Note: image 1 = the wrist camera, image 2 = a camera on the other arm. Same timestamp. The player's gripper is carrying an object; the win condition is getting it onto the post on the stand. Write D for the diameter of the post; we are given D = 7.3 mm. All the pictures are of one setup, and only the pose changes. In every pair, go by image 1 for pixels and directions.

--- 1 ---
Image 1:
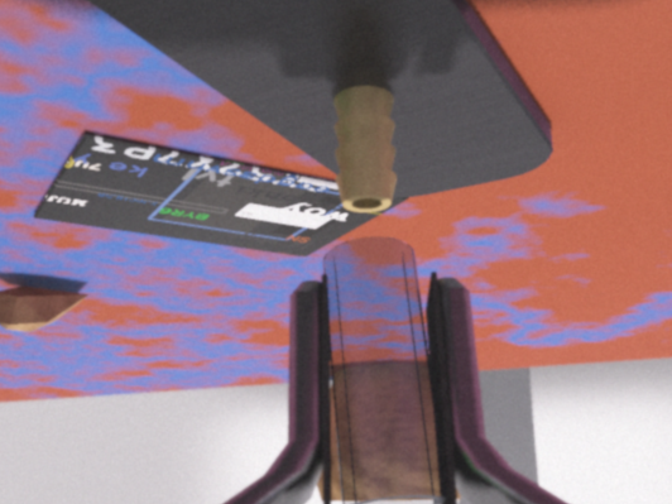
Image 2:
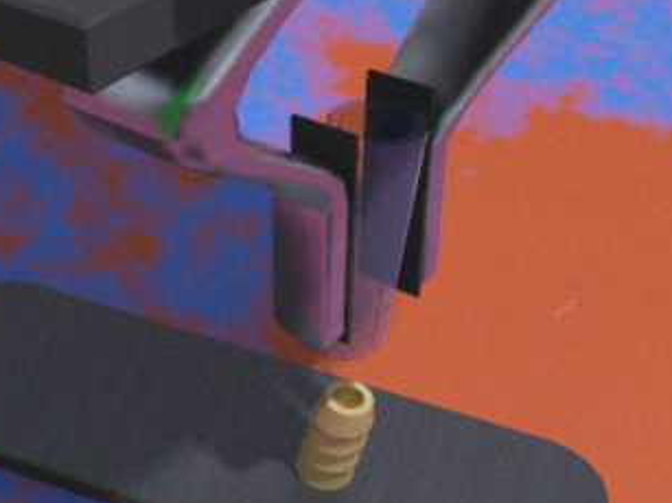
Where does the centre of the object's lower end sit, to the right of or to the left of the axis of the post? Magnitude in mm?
0.0 mm

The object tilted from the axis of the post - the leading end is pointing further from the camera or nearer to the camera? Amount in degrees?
9° further

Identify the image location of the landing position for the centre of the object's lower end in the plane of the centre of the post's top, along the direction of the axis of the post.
x=366, y=192

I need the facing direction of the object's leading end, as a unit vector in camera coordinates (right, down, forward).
[-0.08, -0.90, 0.43]

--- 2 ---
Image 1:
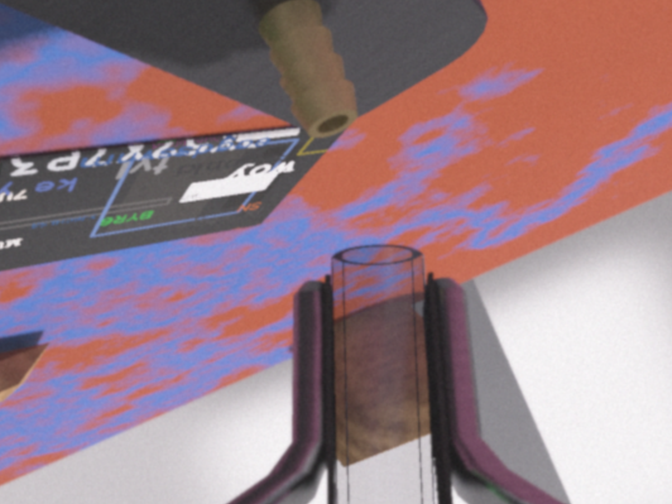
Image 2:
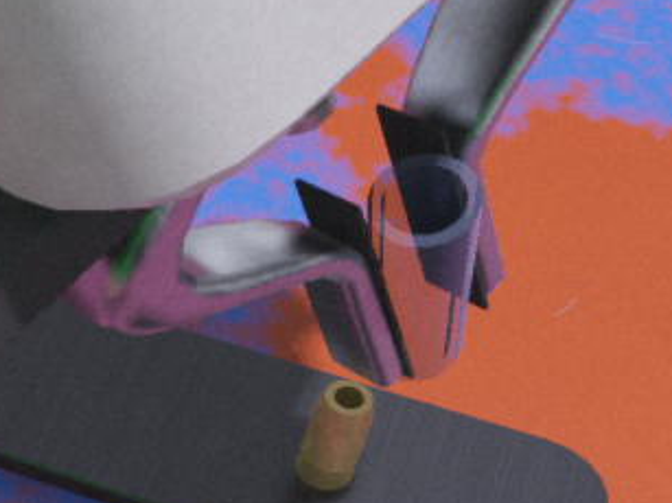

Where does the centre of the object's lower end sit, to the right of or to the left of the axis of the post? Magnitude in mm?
1.0 mm left

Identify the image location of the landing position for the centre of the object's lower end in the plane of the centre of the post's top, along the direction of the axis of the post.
x=331, y=144

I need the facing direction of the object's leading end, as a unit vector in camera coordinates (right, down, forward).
[-0.02, -0.97, 0.22]

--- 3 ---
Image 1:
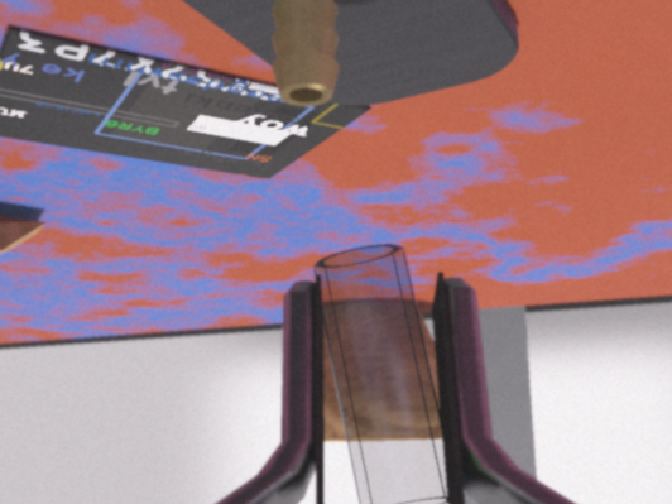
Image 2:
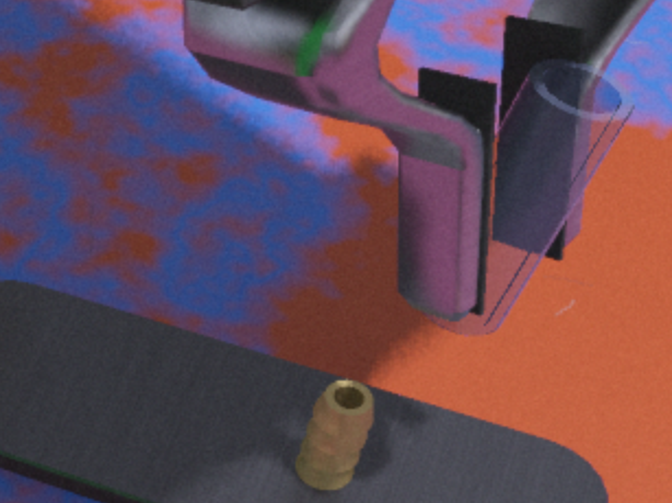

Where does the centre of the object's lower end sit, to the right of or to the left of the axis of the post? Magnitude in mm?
5.3 mm right

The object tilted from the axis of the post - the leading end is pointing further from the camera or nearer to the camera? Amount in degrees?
2° nearer

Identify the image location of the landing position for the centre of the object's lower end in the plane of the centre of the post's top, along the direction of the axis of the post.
x=354, y=115

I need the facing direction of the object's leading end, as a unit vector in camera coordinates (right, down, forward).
[-0.19, -0.96, 0.18]

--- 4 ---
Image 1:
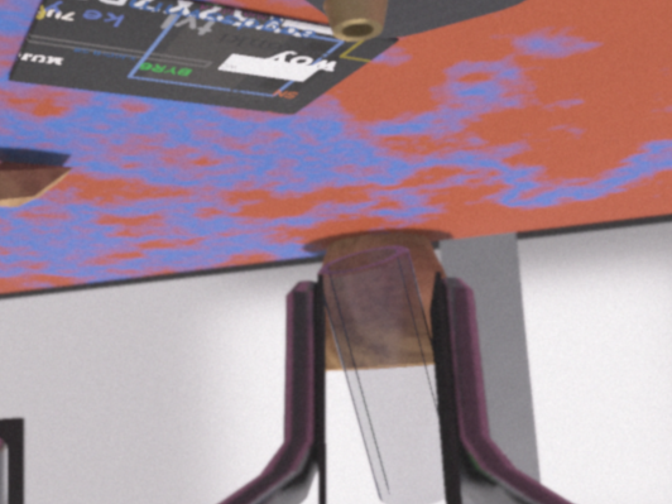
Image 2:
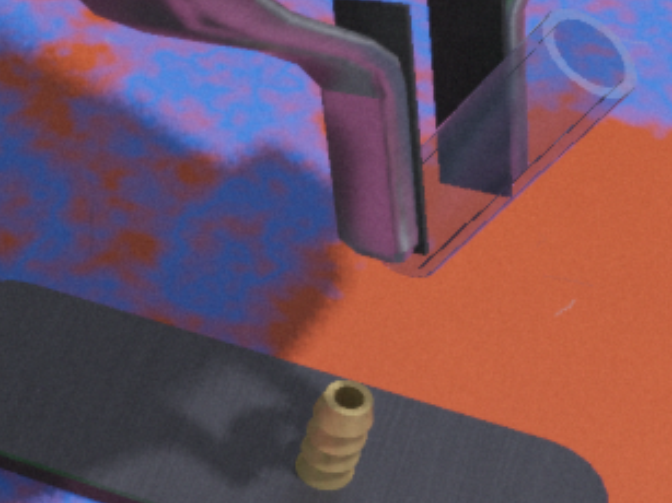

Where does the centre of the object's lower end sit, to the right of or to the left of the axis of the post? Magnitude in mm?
1.4 mm left

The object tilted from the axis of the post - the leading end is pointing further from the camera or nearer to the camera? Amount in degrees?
20° nearer

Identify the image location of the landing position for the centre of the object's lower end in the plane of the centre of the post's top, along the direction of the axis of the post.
x=345, y=32

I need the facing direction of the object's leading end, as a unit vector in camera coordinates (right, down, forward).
[-0.26, -0.95, -0.19]

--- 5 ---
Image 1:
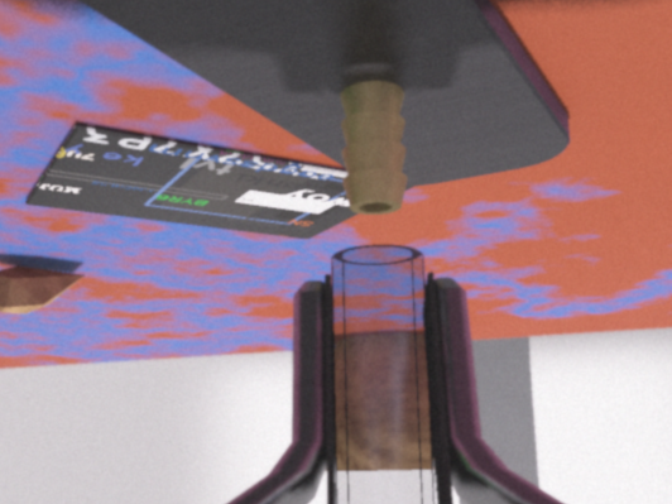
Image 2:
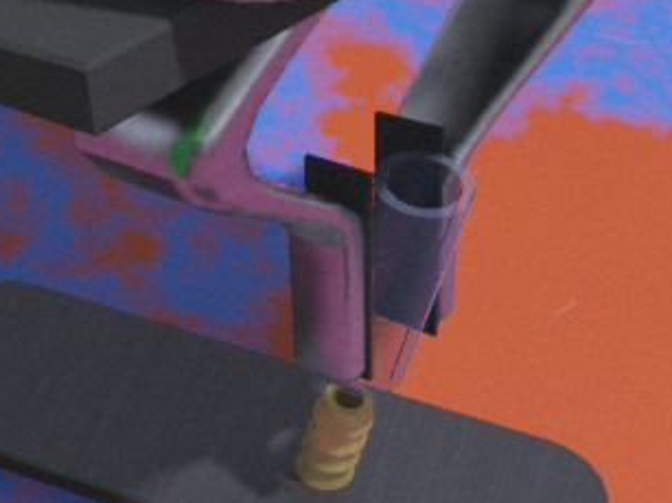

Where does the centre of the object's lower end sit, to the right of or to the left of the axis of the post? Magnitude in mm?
0.0 mm

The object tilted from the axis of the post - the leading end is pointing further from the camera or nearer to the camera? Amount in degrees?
0°

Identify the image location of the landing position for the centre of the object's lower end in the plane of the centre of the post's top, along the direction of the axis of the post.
x=375, y=207

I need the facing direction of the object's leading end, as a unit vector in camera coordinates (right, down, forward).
[-0.02, -0.97, 0.22]
